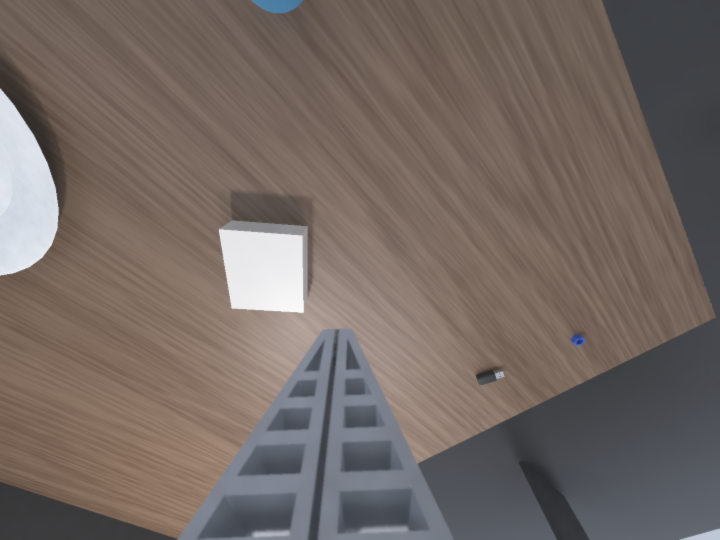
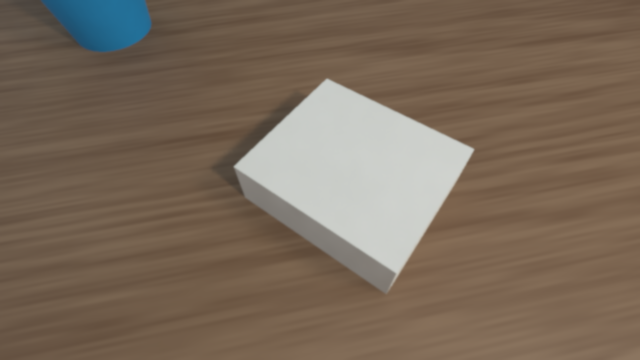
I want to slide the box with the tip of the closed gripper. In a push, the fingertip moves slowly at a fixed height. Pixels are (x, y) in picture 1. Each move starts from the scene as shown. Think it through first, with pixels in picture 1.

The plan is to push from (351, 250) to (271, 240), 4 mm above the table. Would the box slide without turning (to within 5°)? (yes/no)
Center of mass: (268, 268)
Looking along the push, its line passes 27 mm right of the center of mass.
Pushing on the right turns it counterclockwise.
Answer: no

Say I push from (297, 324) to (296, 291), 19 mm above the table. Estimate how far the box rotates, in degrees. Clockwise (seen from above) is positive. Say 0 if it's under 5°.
Center of mass: (268, 268)
Looking along the push, its line passes 29 mm right of the center of mass.
Pushing on the right turns it counterclockwise.
Answer: -16
